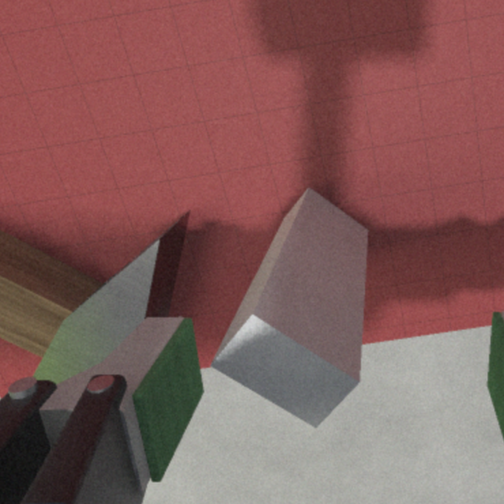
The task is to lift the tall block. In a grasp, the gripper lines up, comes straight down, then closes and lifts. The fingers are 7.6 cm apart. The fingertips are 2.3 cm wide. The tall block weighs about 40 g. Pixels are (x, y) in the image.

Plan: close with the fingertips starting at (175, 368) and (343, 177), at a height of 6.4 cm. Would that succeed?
Yes
